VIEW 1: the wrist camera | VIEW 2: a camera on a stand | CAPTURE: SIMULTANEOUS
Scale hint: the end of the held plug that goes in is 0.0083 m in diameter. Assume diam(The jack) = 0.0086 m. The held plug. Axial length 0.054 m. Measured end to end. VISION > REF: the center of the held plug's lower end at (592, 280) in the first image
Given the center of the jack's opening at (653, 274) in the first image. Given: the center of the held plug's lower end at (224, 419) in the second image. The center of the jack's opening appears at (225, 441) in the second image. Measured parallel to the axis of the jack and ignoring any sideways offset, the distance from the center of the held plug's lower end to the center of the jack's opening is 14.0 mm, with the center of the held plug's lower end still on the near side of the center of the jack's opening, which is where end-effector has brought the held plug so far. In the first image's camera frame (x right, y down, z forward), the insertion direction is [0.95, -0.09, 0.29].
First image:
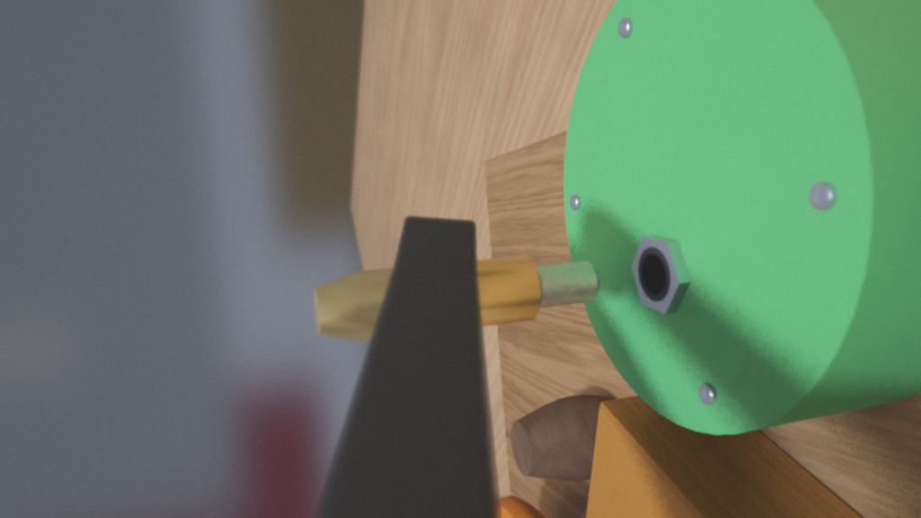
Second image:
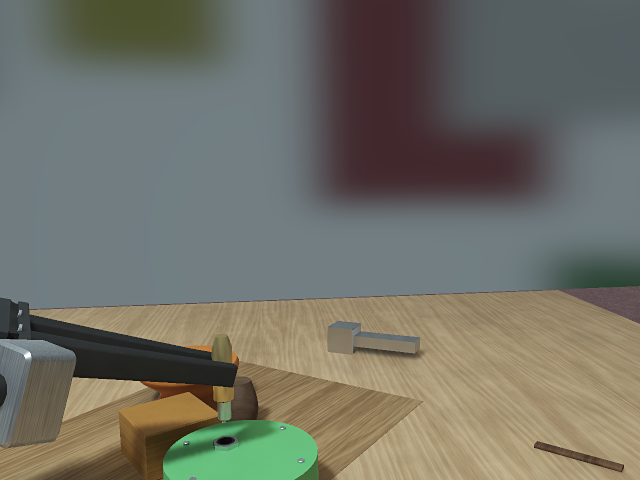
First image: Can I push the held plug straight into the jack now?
Yes. It's lined up and straight, so slide it straight in.
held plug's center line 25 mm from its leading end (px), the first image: (473, 293)
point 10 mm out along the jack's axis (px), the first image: (610, 279)
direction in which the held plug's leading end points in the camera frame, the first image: [0.95, -0.09, 0.29]
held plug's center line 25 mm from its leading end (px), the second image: (223, 381)
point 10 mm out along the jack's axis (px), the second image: (225, 425)
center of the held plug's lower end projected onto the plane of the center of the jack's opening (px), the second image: (225, 441)
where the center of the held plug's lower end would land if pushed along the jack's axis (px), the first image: (653, 273)
